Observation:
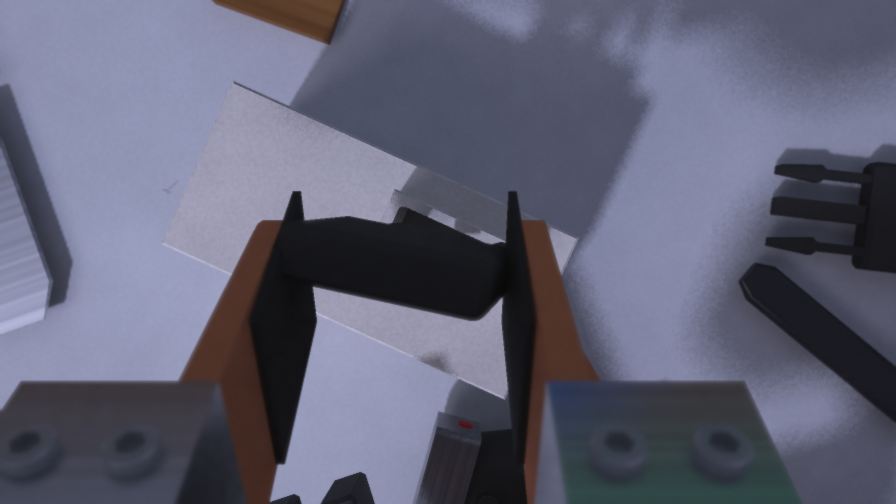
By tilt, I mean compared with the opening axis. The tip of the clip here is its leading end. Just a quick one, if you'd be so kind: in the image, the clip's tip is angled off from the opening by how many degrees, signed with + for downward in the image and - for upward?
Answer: -3°
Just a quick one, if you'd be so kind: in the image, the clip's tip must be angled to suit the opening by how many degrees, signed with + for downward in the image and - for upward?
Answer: +3°
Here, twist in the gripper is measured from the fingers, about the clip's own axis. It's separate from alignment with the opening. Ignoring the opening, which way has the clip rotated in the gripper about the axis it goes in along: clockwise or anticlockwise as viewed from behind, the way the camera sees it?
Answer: clockwise
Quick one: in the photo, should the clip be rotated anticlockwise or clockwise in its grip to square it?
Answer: It should be rotated anticlockwise in its grip.
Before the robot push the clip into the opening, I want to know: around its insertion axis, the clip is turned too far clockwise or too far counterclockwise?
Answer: Too far counterclockwise
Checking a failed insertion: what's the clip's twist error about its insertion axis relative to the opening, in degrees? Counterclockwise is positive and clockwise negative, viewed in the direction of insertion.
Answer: 14°
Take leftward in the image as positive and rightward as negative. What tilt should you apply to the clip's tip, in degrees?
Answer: 11°
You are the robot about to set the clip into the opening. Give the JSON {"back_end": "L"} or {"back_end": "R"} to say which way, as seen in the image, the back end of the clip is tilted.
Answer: {"back_end": "L"}
